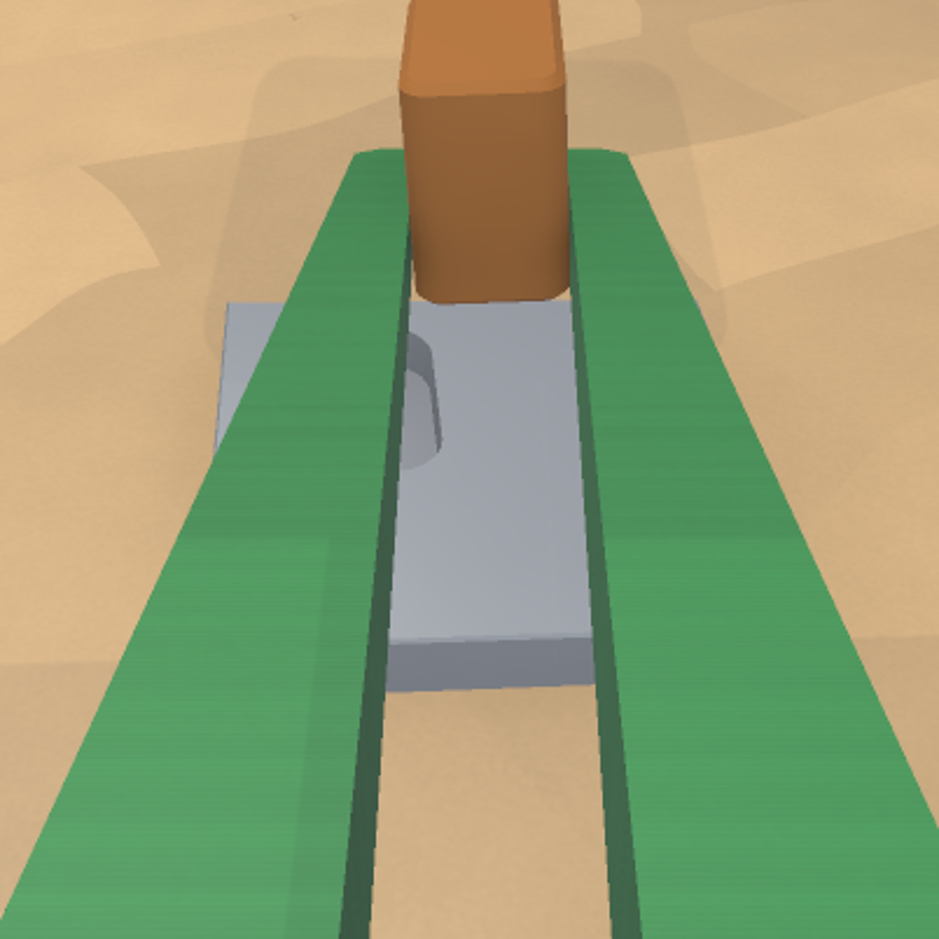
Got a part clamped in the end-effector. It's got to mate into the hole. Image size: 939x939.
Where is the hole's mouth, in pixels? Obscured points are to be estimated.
(352,395)
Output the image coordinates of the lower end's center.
(493,242)
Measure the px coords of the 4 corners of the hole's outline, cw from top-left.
(269,328), (428,327), (446,470), (262,473)
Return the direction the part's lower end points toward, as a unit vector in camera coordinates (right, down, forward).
[0.04, 0.86, 0.51]
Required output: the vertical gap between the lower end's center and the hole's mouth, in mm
35.2 mm
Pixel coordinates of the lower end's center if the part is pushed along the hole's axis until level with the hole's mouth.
(471,543)
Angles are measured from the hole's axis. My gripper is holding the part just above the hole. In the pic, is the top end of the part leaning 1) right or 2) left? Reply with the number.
2
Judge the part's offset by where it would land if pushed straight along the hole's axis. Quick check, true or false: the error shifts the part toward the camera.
True
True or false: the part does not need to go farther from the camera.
False
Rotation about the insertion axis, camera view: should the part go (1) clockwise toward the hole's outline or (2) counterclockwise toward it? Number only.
2
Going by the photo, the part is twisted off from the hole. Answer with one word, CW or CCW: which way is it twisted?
CW
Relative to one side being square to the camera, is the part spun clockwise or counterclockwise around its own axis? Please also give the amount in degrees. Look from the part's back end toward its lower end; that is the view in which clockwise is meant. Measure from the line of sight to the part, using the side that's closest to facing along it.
clockwise, 1.5°
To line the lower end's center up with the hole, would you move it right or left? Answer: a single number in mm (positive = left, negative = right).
13.3
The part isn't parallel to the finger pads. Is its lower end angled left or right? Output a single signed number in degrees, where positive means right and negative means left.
2.5
